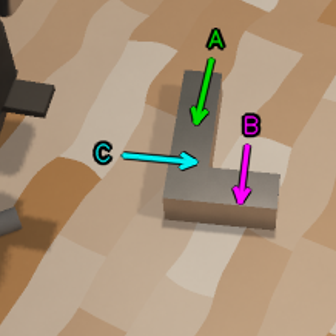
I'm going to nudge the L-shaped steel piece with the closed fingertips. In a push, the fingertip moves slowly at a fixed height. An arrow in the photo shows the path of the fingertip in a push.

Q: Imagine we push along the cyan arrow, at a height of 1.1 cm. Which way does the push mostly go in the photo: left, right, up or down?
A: right

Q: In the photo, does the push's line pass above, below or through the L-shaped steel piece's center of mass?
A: Through it

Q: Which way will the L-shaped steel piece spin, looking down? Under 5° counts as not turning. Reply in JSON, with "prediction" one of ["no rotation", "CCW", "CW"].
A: {"prediction": "no rotation"}
